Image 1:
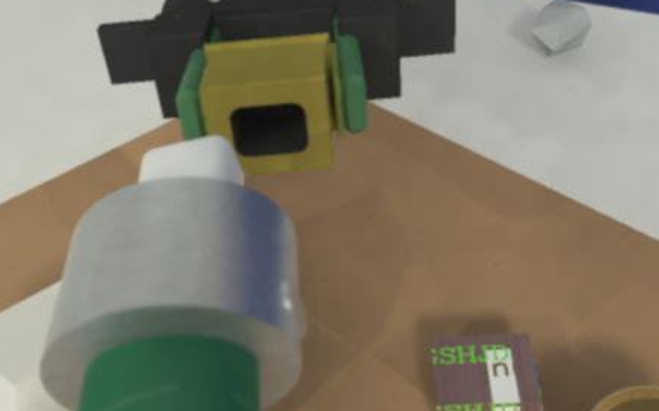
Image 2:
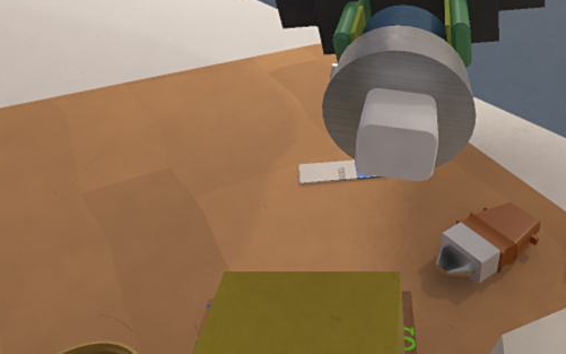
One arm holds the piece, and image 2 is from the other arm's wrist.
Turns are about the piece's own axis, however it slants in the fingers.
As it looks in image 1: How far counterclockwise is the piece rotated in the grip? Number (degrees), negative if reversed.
+13

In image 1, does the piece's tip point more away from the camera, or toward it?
away
